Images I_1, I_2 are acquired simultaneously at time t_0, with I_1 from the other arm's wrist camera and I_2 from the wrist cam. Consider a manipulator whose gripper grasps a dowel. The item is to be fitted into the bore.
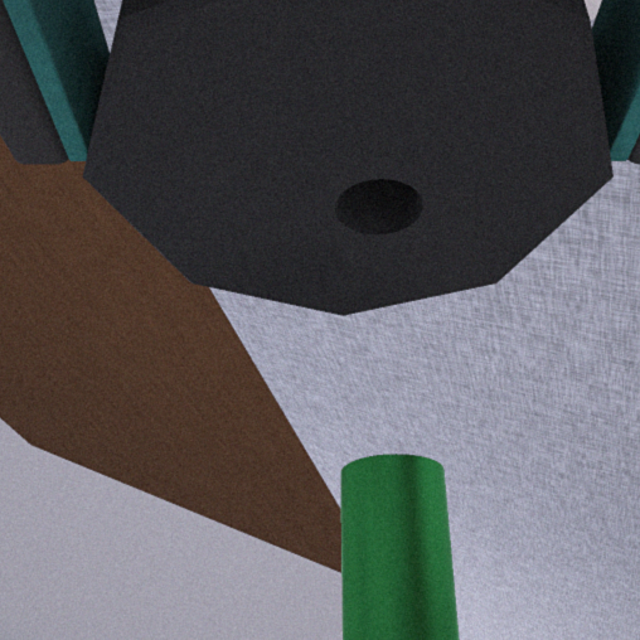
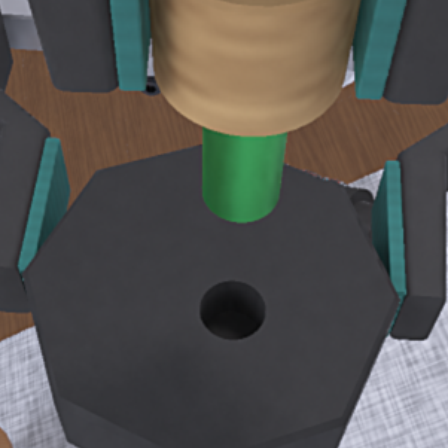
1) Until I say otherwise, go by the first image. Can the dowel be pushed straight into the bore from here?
Yes. It's lined up and straight, so push it straight in.
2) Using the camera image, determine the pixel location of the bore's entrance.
(378, 208)
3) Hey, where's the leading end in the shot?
(392, 472)
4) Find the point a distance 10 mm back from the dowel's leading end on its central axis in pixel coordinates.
(398, 592)
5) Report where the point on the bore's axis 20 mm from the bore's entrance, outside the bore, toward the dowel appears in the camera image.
(387, 371)
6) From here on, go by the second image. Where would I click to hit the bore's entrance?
(232, 309)
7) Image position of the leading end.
(240, 190)
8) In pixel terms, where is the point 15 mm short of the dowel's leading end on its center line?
(246, 105)
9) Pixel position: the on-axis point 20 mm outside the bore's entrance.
(237, 235)
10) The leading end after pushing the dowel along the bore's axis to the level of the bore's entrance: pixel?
(232, 309)
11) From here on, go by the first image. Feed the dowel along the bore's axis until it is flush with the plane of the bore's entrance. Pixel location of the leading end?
(378, 208)
